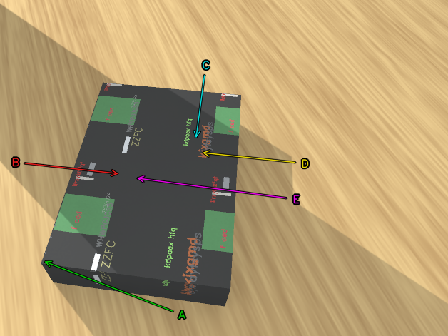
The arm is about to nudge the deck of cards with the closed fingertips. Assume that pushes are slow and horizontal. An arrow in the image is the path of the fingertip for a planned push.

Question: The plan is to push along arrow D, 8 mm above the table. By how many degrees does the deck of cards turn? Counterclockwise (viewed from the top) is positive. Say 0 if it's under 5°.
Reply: 10
